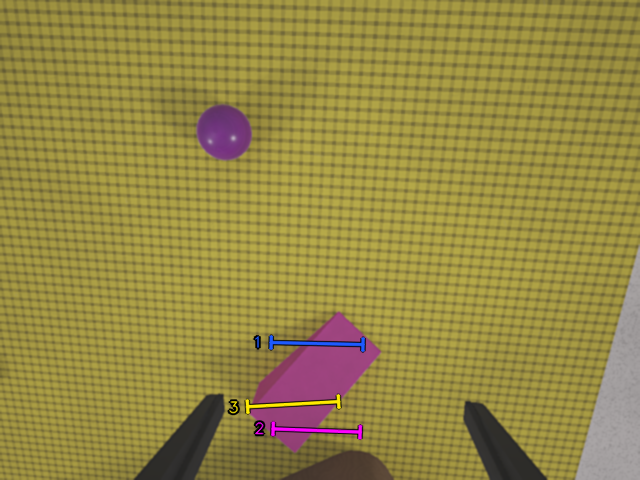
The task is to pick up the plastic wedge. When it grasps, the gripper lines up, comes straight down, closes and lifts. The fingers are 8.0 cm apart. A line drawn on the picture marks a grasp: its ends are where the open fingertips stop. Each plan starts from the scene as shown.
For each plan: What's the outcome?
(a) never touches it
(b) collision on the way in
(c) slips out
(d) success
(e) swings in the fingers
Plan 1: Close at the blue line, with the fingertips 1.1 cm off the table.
c
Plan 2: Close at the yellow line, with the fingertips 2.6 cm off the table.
c
